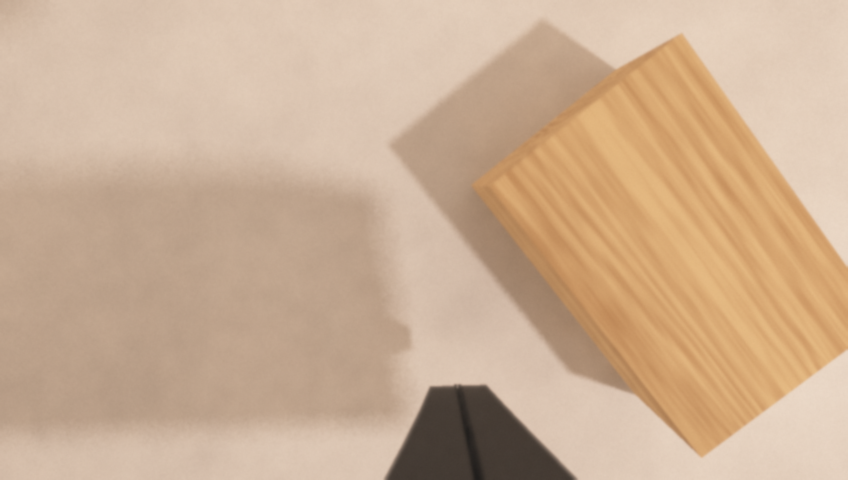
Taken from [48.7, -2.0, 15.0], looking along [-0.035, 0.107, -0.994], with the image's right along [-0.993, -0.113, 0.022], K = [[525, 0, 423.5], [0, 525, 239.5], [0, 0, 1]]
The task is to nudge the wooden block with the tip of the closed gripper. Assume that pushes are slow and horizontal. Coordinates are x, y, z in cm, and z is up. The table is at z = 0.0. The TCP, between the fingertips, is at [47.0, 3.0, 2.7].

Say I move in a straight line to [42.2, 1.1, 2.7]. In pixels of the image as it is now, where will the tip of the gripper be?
[660, 341]

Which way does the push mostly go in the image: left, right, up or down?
right

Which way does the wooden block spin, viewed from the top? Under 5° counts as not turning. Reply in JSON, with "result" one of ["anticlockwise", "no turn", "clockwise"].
{"result": "anticlockwise"}

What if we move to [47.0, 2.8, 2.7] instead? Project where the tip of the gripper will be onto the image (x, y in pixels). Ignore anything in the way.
[458, 386]

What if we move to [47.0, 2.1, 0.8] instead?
[455, 337]
